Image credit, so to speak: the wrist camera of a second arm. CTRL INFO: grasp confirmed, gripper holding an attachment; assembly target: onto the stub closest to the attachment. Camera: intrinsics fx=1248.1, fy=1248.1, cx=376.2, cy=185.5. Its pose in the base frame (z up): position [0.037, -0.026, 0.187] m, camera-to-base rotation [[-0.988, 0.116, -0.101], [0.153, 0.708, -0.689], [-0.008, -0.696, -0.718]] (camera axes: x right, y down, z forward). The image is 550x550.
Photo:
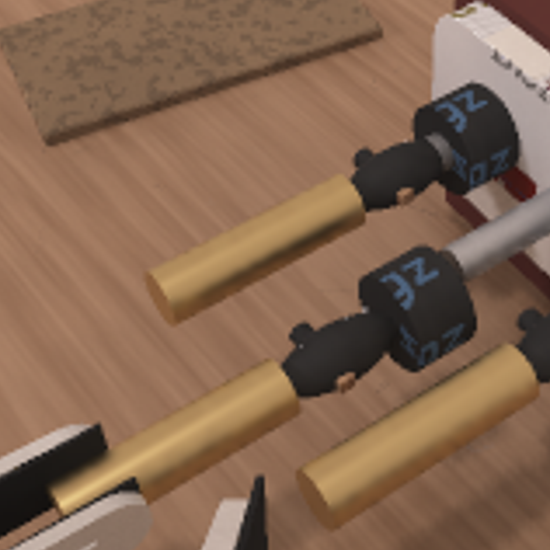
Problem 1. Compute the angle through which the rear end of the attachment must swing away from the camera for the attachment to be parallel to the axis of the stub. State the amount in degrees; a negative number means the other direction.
0
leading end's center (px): (444, 292)
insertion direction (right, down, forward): [0.81, -0.43, 0.40]
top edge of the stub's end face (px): (440, 248)
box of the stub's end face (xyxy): [438, 248, 464, 285]
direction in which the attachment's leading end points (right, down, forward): [0.81, -0.43, 0.40]
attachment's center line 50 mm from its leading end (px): (159, 459)
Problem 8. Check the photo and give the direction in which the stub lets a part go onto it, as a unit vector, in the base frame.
[-0.89, -0.45, 0.00]
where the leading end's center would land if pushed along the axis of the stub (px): (458, 283)
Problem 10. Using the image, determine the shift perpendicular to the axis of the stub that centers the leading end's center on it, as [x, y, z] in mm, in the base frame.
[0.8, -1.7, 2.3]
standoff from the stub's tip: 2.8 mm
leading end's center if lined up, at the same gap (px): (437, 275)
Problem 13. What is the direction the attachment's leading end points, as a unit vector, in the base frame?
[-0.89, -0.45, 0.00]
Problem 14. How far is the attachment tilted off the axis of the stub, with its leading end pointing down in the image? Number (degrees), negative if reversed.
0
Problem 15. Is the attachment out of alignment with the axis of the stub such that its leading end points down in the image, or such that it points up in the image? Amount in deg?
0°
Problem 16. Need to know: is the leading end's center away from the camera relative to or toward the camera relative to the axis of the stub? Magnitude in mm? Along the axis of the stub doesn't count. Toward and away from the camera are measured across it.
away, 0.9 mm
